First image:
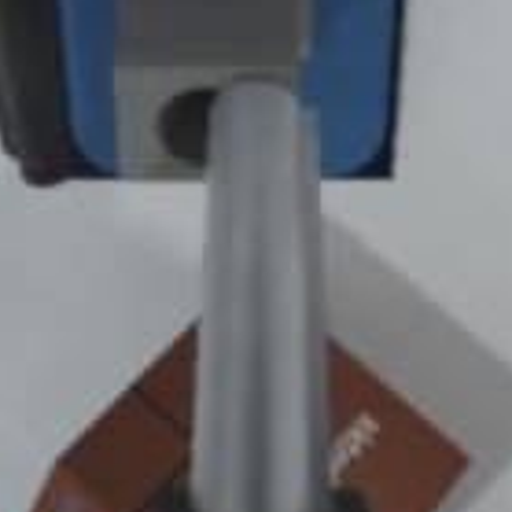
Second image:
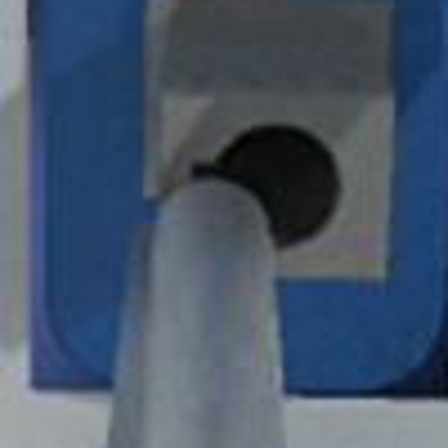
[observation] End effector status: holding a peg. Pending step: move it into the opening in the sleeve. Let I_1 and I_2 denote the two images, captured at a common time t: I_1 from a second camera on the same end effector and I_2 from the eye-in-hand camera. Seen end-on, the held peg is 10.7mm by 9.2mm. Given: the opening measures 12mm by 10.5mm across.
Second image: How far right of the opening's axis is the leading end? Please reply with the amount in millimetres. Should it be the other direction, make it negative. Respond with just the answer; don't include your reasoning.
-5.2

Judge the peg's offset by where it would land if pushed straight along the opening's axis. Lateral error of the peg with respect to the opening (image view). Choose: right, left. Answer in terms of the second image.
Left

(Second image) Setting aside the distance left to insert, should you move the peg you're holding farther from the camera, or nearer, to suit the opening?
Nearer
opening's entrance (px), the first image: (207, 129)
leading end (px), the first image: (255, 114)
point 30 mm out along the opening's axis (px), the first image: (196, 352)
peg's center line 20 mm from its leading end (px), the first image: (254, 257)
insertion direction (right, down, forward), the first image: [0.00, -0.58, 0.81]
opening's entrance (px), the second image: (274, 188)
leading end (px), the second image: (211, 233)
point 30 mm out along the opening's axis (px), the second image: (290, 346)
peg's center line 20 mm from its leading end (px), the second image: (210, 338)
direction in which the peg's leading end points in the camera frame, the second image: [0.02, -0.25, 0.97]
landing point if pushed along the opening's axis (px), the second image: (211, 225)
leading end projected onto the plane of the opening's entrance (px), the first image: (255, 104)
